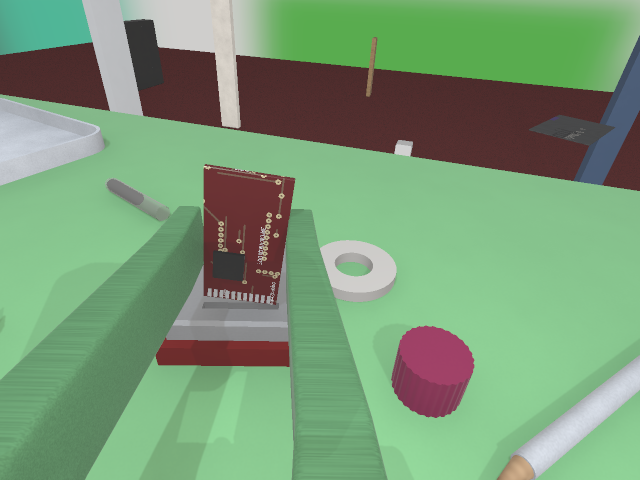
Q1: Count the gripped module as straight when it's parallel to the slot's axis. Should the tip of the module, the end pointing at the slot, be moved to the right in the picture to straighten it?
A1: Yes
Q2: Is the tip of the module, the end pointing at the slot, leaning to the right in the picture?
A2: No
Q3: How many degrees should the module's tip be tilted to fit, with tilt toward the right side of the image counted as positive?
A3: 7°
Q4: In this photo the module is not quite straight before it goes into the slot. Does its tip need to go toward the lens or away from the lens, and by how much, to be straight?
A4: Toward the lens, 3°
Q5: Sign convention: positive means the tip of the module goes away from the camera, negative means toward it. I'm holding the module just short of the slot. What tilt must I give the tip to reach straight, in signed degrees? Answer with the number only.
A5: -3
